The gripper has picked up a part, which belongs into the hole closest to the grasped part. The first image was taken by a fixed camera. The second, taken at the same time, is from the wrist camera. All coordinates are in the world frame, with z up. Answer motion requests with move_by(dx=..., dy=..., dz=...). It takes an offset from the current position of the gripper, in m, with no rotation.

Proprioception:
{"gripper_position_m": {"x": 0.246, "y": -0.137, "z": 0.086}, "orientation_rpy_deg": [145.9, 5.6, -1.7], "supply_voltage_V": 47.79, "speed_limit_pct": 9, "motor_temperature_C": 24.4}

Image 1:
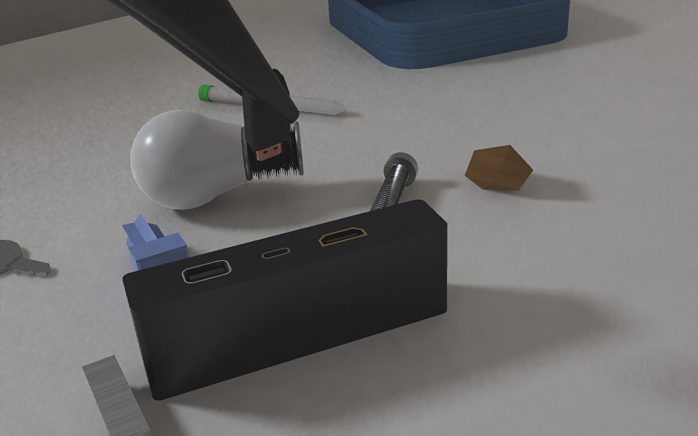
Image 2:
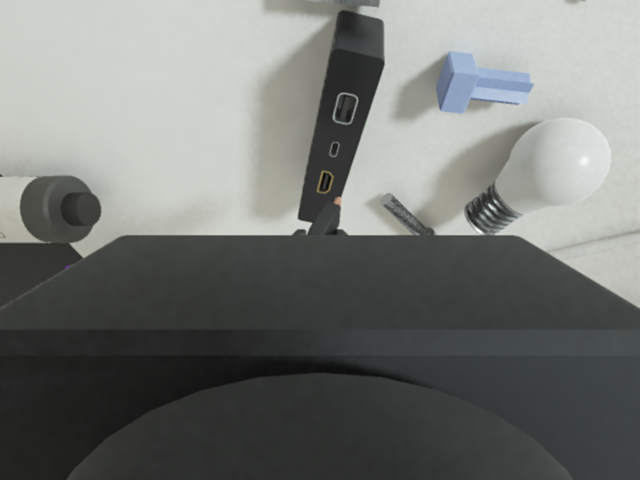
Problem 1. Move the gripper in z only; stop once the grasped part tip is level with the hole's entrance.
move_by(dx=0.000, dy=0.000, dz=-0.033)
